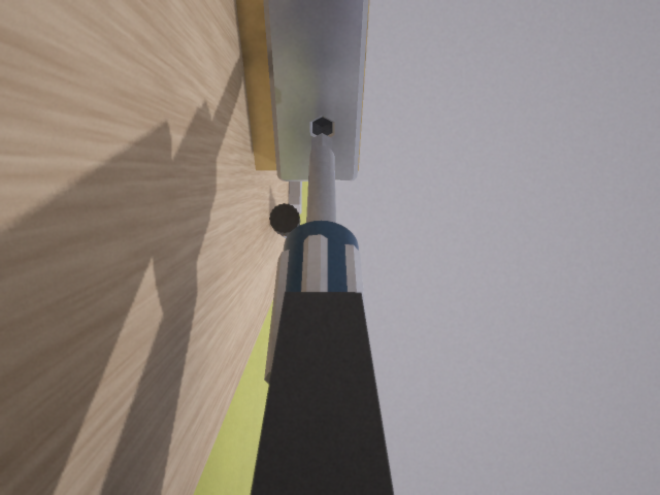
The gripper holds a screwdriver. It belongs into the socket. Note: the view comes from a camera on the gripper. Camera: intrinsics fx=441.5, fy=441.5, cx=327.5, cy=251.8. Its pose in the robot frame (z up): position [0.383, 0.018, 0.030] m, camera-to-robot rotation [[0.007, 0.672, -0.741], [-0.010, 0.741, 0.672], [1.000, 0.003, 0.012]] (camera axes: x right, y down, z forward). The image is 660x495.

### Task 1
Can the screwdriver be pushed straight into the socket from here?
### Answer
Yes. It's lined up and straight, so slide it straight in.

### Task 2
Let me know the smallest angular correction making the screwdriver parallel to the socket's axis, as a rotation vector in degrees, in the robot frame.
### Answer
[0, 0, 0]

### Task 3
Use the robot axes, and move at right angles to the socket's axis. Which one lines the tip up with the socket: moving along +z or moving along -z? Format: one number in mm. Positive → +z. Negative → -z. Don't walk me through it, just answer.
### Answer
0.0

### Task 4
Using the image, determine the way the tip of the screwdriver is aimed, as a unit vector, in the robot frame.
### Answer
[-1.00, 0.00, 0.00]
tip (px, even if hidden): (322, 143)
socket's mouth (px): (322, 128)
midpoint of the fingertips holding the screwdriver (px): (322, 337)
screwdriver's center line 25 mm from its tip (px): (321, 180)
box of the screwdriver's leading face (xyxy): [313, 134, 331, 151]
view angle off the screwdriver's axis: 28 deg
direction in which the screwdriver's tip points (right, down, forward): [-0.01, -0.67, 0.74]
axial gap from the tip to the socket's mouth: 11.7 mm
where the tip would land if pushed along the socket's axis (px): (322, 128)
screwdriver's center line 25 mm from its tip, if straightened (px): (321, 180)
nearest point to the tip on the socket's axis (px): (322, 143)
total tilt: 0 deg
